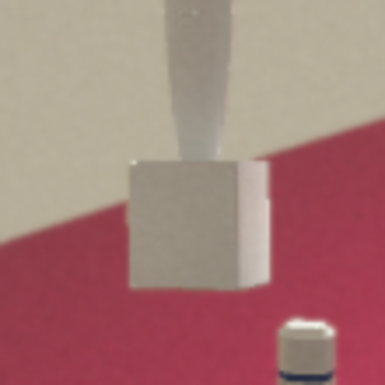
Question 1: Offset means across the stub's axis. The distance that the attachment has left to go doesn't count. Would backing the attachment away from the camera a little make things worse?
Yes
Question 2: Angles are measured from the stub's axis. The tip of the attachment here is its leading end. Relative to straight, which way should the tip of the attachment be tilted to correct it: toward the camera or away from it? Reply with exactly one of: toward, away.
away
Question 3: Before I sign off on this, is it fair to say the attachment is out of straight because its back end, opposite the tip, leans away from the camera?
Yes
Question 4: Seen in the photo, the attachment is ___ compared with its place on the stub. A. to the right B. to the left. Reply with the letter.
B
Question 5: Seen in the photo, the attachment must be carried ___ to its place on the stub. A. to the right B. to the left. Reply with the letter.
A
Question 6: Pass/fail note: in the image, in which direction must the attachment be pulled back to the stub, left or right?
Right
